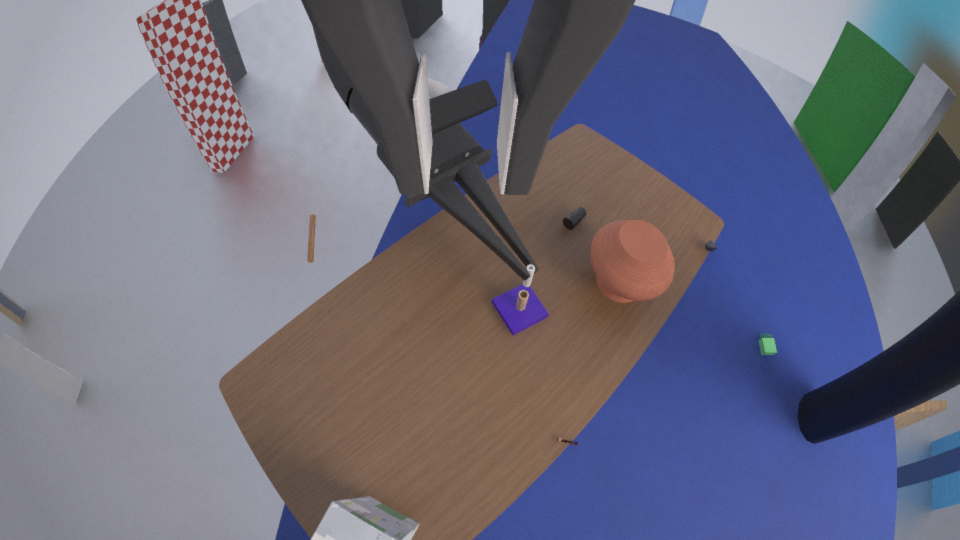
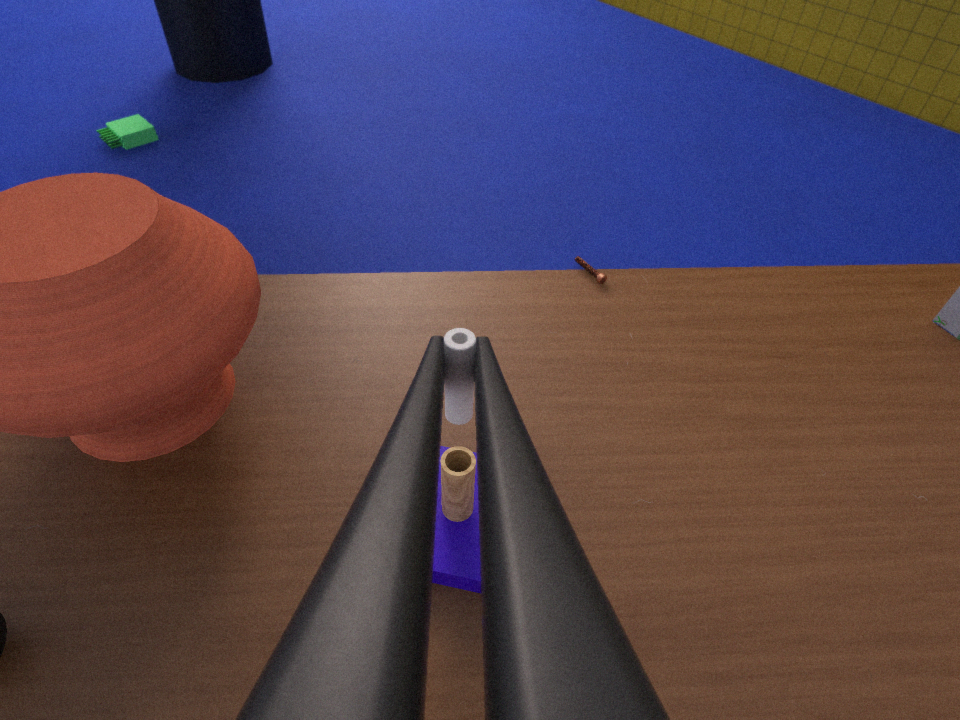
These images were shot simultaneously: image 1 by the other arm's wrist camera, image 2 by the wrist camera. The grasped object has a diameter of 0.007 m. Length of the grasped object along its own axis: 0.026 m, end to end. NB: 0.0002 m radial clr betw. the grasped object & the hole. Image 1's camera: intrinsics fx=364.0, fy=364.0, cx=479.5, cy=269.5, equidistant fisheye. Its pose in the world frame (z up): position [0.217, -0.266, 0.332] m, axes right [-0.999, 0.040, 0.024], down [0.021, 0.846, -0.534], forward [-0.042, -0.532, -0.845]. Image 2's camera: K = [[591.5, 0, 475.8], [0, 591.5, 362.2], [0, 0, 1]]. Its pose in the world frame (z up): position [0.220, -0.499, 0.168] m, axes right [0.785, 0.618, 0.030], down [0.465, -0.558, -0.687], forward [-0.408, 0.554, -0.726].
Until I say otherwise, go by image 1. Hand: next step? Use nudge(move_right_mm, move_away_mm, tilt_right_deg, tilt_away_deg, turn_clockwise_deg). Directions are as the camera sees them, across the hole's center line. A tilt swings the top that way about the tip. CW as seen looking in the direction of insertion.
nudge(0.0, 0.0, 0, 0, 0)
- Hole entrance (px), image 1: (523, 294)
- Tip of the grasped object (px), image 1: (526, 283)
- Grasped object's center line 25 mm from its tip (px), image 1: (530, 268)
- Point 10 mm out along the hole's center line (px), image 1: (525, 289)
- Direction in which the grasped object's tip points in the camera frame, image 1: [-0.02, 0.53, 0.85]
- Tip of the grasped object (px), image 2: (458, 413)
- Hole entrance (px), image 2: (458, 460)
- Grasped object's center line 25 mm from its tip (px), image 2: (459, 342)
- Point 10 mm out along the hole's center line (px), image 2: (458, 439)
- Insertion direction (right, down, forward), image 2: [-0.03, 0.69, 0.73]
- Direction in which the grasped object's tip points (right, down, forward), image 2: [-0.03, 0.69, 0.73]
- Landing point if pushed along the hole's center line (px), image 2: (458, 460)
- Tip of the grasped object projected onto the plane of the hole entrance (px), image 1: (523, 294)
